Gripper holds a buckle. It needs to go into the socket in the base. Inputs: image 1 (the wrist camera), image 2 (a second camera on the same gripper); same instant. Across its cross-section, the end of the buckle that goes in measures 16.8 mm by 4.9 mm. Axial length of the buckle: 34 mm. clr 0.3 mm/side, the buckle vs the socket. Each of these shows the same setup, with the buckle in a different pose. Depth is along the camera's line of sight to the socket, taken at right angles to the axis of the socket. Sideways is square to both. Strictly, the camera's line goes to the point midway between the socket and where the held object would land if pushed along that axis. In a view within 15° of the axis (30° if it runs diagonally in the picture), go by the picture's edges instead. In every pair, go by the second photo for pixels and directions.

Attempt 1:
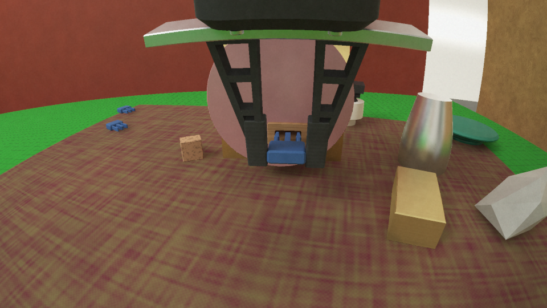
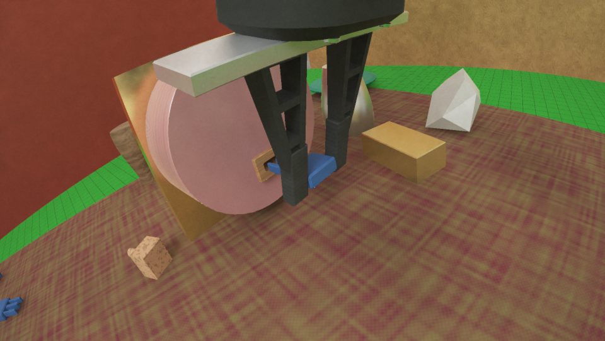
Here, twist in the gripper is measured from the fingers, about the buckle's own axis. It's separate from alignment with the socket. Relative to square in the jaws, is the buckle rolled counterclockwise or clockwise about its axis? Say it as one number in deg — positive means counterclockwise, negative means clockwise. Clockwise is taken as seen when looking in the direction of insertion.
0
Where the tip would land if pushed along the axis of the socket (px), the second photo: (275, 160)

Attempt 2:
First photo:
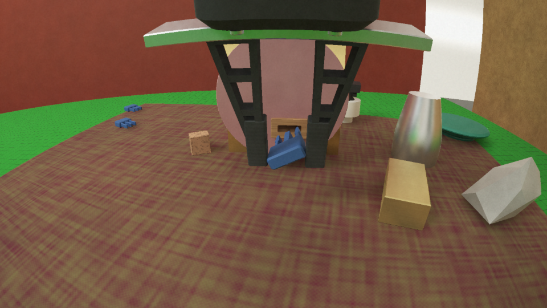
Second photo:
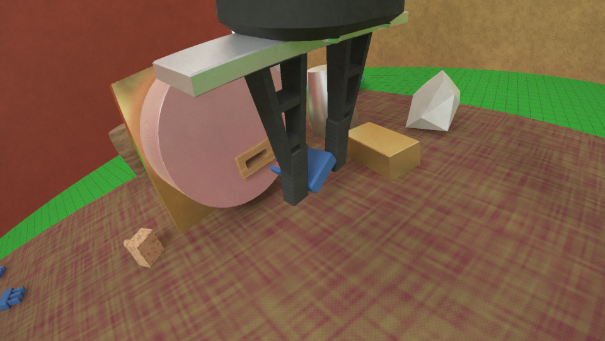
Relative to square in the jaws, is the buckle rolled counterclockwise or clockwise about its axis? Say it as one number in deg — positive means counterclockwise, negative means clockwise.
27
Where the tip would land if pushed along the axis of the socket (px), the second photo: (255, 153)

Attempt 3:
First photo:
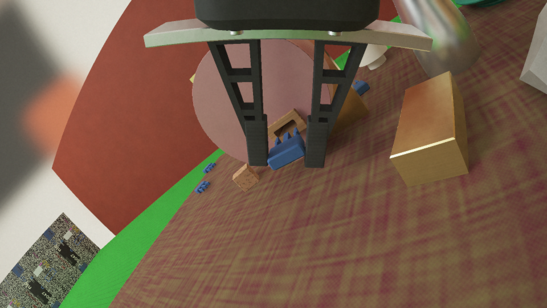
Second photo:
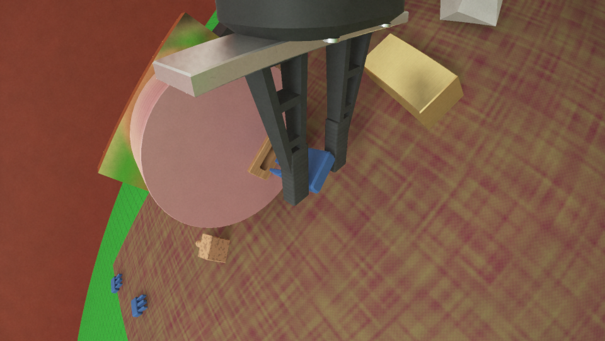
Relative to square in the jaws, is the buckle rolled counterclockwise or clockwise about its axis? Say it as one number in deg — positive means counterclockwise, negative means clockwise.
31
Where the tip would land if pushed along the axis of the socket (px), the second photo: (274, 158)

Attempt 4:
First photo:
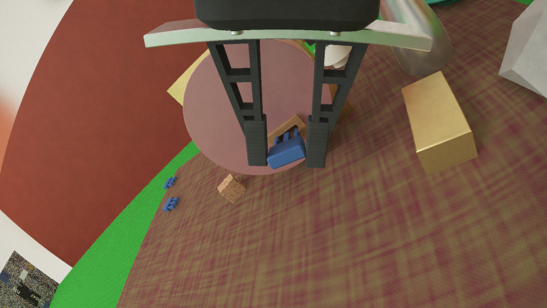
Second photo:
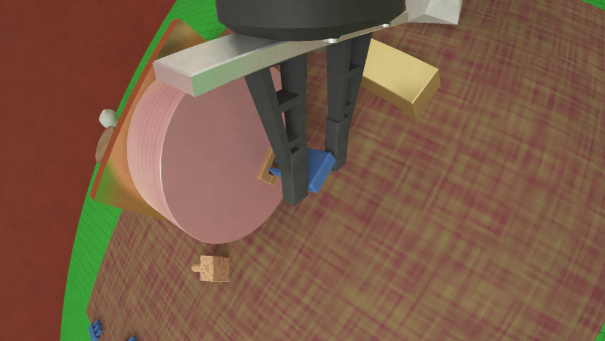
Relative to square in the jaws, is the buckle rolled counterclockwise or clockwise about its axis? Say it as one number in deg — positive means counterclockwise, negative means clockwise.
25
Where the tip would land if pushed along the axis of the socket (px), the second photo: (276, 160)

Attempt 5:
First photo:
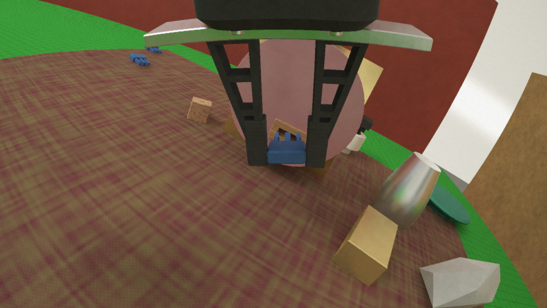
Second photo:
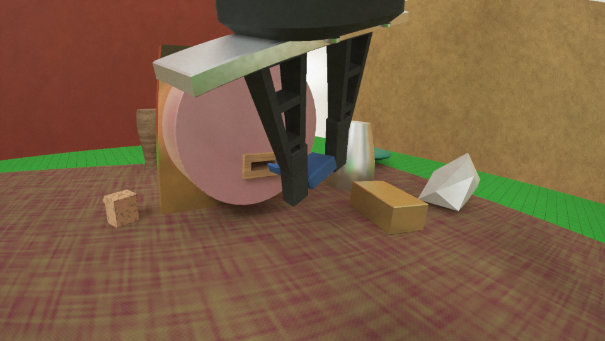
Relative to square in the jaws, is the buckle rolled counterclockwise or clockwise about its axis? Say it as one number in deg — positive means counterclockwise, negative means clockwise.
2
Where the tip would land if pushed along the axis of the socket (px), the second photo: (263, 155)

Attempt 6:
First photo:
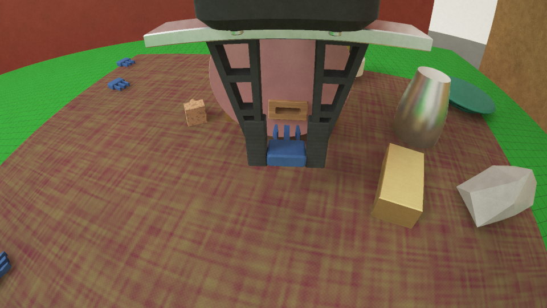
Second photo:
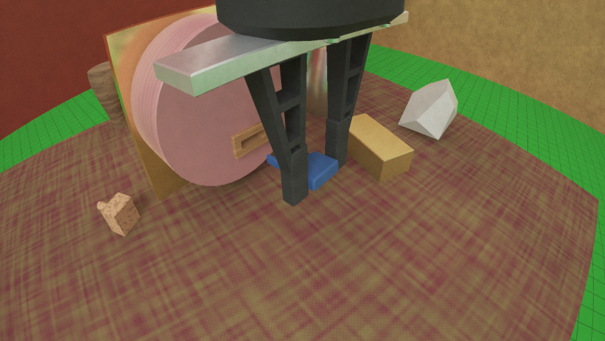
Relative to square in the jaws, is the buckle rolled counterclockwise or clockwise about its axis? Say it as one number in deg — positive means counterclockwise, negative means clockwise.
-2
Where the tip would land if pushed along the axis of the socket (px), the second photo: (253, 139)
